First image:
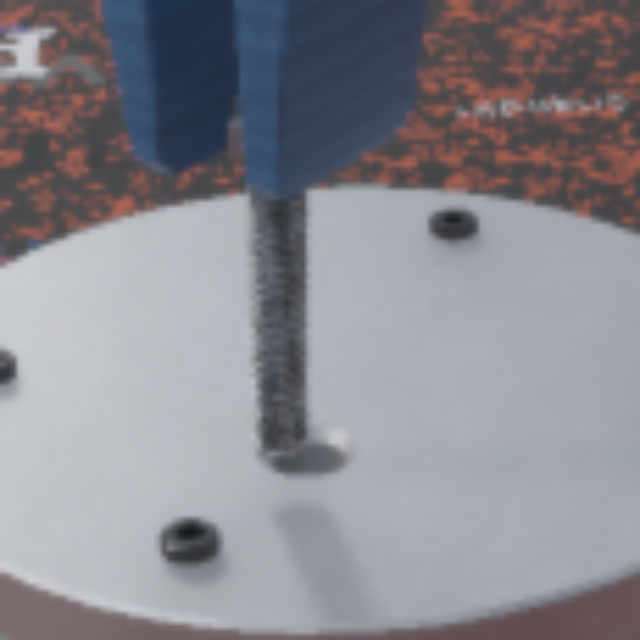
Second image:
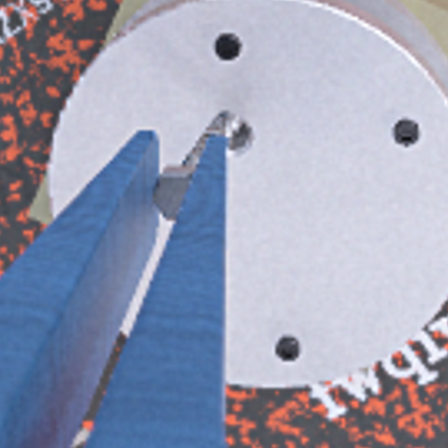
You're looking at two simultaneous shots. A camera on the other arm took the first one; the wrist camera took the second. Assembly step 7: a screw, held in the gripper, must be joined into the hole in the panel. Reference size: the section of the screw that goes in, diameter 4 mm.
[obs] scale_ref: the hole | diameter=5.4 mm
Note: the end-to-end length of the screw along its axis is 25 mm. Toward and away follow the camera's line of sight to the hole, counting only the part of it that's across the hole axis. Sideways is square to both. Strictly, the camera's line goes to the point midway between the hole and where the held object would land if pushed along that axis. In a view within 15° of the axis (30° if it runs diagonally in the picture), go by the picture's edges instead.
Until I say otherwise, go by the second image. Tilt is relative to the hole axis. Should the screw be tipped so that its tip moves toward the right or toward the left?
Its tip should move toward the left.

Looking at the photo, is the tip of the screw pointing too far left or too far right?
It's pointing too far right.

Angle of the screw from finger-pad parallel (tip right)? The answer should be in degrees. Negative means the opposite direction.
5.2

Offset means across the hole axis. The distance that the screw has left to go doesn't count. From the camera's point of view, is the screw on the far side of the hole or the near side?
The near side

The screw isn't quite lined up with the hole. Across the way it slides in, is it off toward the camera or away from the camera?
toward
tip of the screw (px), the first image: [278, 440]
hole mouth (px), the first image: [307, 451]
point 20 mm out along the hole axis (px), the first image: [297, 186]
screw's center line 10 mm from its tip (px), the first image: [278, 314]
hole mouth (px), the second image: [230, 135]
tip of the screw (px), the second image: [227, 122]
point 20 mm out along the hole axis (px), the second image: [204, 201]
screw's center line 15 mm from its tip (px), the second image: [199, 163]
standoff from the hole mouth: 2.5 mm
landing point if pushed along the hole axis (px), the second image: [230, 115]
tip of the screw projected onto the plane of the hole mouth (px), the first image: [280, 472]

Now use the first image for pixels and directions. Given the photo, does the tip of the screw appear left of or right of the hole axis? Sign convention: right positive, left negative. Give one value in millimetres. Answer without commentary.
-1.9
